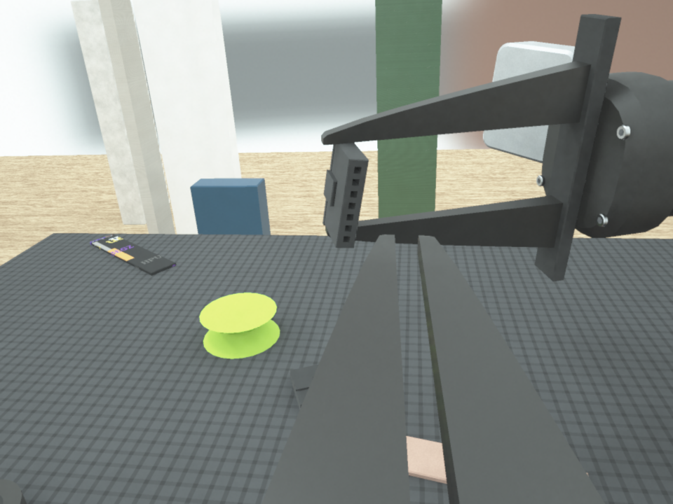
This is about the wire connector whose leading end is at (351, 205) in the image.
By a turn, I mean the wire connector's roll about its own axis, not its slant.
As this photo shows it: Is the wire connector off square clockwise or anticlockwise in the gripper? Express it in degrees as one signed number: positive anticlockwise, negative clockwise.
-9.6
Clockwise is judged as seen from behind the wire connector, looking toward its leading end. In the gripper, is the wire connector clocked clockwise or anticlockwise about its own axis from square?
anticlockwise
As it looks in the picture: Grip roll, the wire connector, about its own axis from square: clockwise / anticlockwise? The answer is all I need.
clockwise
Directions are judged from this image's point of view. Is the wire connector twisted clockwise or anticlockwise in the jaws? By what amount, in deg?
clockwise, 9.6°
